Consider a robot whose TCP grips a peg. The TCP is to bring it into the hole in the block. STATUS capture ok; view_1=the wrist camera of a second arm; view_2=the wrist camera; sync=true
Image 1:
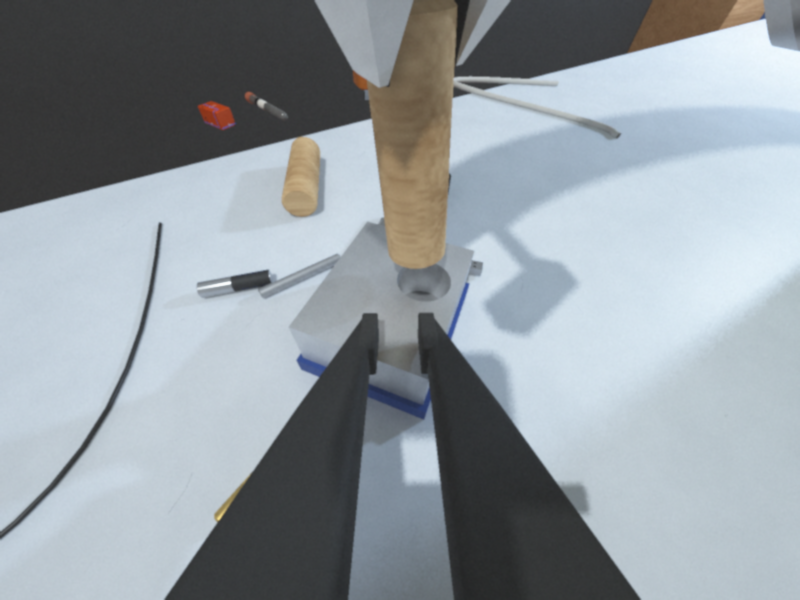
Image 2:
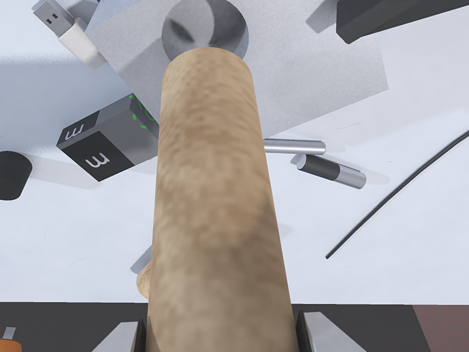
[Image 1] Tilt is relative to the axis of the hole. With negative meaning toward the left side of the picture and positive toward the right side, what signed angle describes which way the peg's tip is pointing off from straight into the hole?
+6°
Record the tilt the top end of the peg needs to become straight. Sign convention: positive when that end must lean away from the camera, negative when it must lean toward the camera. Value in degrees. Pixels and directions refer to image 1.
-3°
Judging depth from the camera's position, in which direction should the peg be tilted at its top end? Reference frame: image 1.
Toward the camera's position
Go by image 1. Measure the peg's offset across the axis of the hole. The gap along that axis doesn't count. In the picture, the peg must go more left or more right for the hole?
More right
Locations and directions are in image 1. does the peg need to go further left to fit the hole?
no
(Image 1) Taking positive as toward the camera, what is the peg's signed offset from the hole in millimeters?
-4.1 mm
